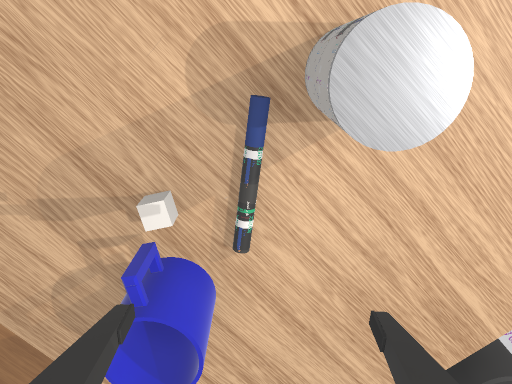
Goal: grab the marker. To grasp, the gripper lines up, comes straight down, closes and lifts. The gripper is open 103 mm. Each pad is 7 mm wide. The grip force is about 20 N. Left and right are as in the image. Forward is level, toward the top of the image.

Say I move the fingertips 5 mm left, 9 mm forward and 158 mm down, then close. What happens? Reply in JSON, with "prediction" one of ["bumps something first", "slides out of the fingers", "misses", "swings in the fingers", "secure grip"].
{"prediction": "misses"}

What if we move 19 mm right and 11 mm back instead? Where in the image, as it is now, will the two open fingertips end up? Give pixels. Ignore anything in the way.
(179, 330) and (409, 336)

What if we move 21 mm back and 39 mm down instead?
(161, 295) and (345, 300)
